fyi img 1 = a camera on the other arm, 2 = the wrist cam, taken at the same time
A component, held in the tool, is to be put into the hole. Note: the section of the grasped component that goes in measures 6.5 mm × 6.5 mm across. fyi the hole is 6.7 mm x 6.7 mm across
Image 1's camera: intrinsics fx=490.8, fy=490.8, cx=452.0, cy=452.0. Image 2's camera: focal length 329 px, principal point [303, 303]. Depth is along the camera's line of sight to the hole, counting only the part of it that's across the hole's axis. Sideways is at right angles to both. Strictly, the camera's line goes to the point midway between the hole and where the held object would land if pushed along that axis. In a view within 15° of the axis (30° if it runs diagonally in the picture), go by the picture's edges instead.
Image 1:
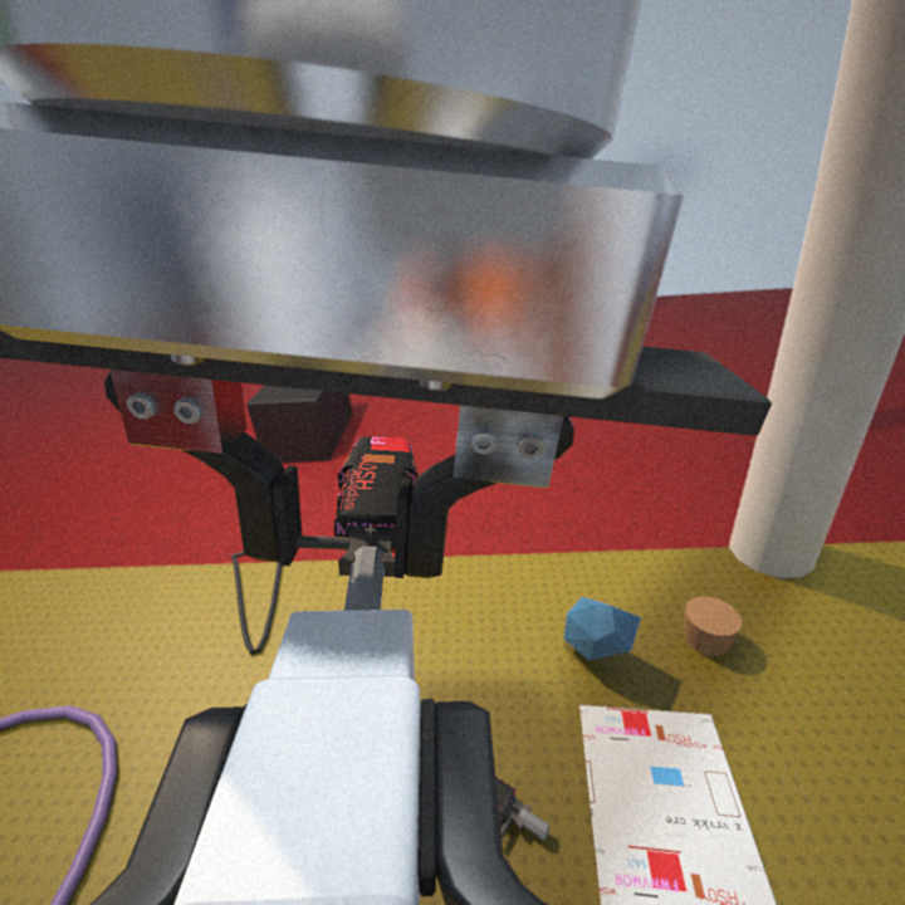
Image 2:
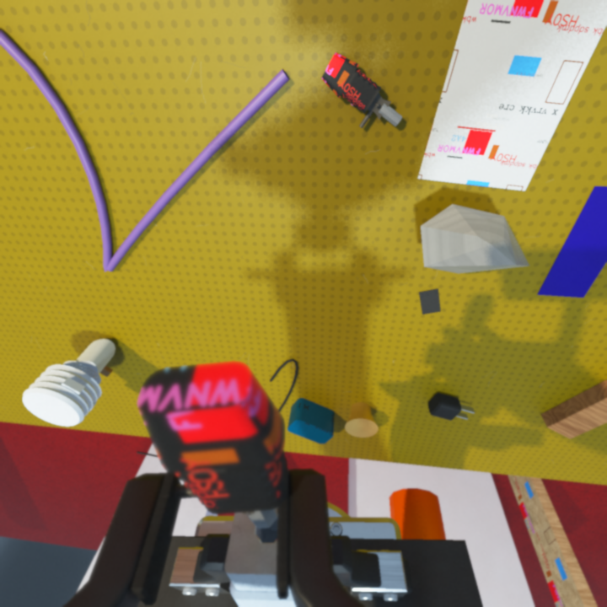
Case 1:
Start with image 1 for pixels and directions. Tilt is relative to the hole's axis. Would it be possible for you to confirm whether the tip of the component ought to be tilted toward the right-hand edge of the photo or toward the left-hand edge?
It ought to be tilted toward the left-hand edge.
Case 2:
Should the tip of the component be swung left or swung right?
It should be swung left.
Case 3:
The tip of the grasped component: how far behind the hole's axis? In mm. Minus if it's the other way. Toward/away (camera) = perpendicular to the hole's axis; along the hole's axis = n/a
0.0
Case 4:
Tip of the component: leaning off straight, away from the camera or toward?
Away
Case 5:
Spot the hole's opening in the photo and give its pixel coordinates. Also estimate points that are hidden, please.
[355, 653]
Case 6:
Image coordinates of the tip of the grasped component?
[361, 616]
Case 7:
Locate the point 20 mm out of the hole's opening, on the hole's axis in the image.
[369, 572]
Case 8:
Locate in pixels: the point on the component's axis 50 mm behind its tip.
[382, 457]
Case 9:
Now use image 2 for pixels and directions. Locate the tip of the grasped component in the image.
[264, 512]
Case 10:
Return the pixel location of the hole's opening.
[269, 527]
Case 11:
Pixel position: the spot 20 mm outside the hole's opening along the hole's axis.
[256, 488]
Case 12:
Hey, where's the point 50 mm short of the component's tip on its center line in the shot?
[204, 404]
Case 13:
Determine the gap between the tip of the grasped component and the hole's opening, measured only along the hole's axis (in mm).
8.2 mm
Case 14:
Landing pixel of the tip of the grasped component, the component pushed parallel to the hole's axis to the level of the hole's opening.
[269, 527]
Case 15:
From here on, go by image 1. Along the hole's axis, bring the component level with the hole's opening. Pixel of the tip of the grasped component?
[355, 652]
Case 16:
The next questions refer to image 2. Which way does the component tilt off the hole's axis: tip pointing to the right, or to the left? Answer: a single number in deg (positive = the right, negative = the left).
3.7
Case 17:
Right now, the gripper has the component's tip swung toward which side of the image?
Right
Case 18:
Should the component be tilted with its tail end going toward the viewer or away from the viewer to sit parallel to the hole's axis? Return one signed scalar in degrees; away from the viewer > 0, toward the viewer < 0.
6.4
